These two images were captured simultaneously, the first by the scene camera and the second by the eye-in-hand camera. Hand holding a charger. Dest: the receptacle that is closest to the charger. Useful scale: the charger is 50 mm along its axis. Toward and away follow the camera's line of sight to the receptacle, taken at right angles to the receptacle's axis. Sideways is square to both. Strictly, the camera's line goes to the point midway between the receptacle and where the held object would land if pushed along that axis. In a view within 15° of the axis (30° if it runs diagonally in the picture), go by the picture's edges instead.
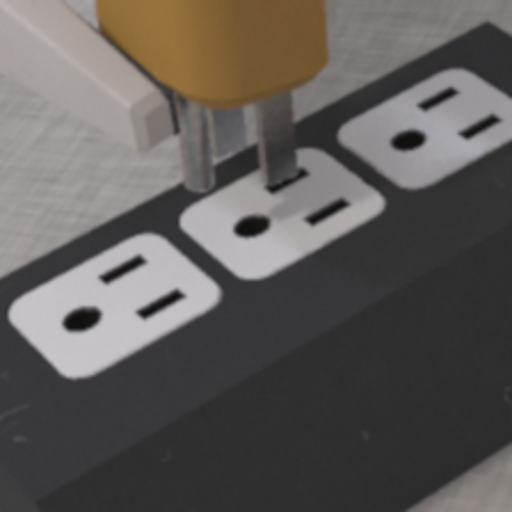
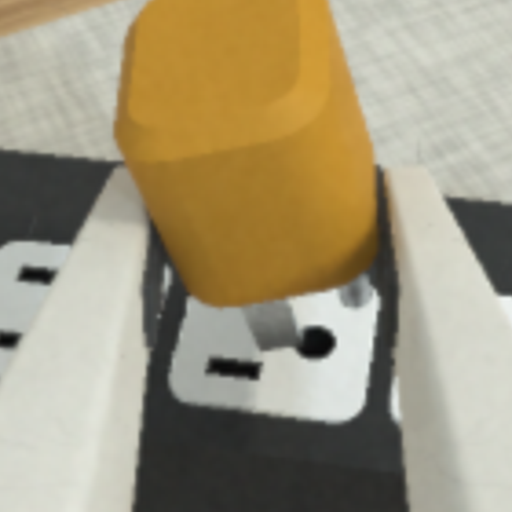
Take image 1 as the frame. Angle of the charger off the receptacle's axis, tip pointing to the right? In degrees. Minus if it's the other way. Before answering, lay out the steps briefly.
Tip at (229, 175)
20 mm back along its center line: (216, 53)
If it were straight, that would be at (188, 64)
The difference has a component of 29.7 px to the right
At about 6.6 px/mm, that's 29.7 / 6.6 = 4.5 mm
Its top leans asin(4.5 / 20) = 13° that way, so its tip points to the left
=> -13
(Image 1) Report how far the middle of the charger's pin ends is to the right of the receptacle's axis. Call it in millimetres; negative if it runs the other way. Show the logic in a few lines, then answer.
Tip at (229, 175), receptacle at (281, 209)
Gap along the axis ≈ 9.9 mm
Pushed straight in, it lands at (248, 225)
Its miss has a component of 36.9 px to the left
Scale that way ≈ 6.02 px/mm
Offset = 36.9 / 6.02 = 6.1 mm
=> -6.1
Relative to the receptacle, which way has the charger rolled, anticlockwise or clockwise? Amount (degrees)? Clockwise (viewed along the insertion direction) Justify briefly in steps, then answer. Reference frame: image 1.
Across its tip, its midline runs from (188, 190) to (269, 161)
Matched to the receptacle, that would run from (183, 187) to (274, 164)
So it's rolled about 9° anticlockwise
=> 9° anticlockwise
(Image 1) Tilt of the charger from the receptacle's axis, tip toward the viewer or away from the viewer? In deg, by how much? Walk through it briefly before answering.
If it were straight, the charger would be seen about 58° from end-on
It's seen about 64° from end-on
Its top leans 64 - 58 = 6° away from the viewer, so its tip points toward the viewer
=> 6° toward
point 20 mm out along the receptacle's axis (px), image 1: (245, 105)
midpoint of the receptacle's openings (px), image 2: (275, 337)
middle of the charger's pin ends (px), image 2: (317, 304)
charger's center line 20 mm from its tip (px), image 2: (280, 211)
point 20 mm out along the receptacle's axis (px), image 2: (272, 250)
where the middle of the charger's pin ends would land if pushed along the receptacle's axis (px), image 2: (316, 346)
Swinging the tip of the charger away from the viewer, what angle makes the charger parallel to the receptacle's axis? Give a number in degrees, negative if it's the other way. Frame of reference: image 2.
2
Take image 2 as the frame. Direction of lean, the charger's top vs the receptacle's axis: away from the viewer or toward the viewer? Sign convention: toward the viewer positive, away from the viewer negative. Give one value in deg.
-2
